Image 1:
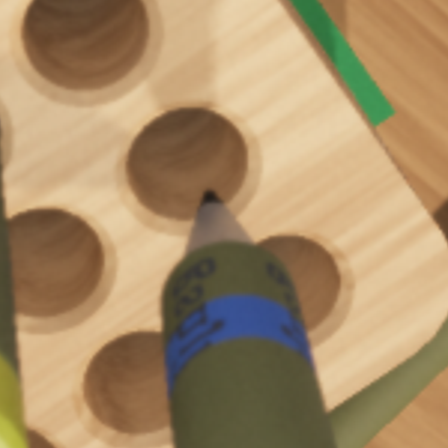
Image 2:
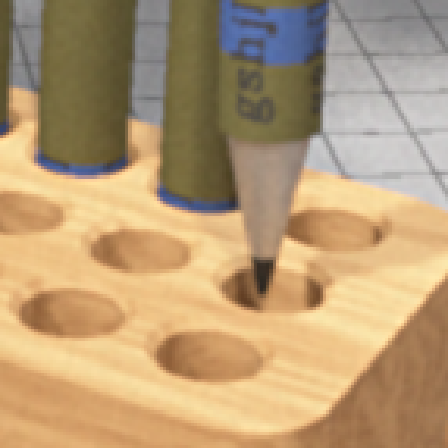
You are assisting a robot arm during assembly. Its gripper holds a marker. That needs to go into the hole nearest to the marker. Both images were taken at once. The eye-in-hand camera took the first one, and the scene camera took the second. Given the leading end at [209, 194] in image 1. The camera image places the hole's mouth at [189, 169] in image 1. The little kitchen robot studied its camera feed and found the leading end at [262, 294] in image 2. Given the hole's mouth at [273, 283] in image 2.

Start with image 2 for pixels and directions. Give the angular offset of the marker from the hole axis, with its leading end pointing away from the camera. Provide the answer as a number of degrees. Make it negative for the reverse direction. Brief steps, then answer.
If it were straight, the marker would be seen about 60° from end-on
It's seen about 64° from end-on
Its tail end leans 64 - 60 = 4° farther from the camera, so its leading end points closer to the camera
Answer: -4
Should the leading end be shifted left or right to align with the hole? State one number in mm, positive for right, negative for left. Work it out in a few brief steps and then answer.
Leading end at [262, 294], hole at [273, 283]
Gap along the axis ≈ 0.2 mm
Pushed straight in, it lands at [262, 295]
Its miss has a component of 10.4 px left
Scale that way ≈ 7.04 px/mm
Offset = 10.4 / 7.04 = 1.5 mm
Answer: +1.5
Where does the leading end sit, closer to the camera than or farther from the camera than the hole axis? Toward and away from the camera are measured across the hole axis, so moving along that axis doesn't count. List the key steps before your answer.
Image 2: leading end at [262, 294], hole at [273, 283]
Image 1: leading end at [209, 194], hole at [189, 169]
Let g be the gap along the axis, d the offset away from image 2's camera, and s the offset to the right in image 2
s ≈ -1.5 mm
In image 2 it looks -1.7 mm out along the axis: 0.87 g + 0.49 d = -1.7
In image 1 it looks 3.7 mm out along the axis: 0.44 g - 0.7 d - 0.56 s = 3.7
Solving: g = 0.3 mm, d = -3.9 mm
Answer: closer
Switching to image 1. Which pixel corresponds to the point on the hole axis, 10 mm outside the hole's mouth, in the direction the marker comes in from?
[202, 206]
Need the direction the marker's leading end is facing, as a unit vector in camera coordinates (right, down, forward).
[-0.05, -0.31, 0.95]
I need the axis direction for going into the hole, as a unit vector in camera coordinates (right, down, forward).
[-0.14, -0.31, 0.94]
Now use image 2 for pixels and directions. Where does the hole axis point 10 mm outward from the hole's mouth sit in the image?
[279, 221]
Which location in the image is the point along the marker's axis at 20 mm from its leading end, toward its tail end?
[268, 164]
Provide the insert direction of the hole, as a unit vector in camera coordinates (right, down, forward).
[-0.06, 0.88, 0.47]
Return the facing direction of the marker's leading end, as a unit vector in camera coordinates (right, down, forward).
[-0.02, 0.91, 0.40]
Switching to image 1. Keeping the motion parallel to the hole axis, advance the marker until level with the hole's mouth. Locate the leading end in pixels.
[209, 194]
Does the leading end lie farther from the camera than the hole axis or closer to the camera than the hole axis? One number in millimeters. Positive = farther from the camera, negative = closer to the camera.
+4.0
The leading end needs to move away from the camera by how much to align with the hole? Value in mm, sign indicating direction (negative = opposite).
-4.0
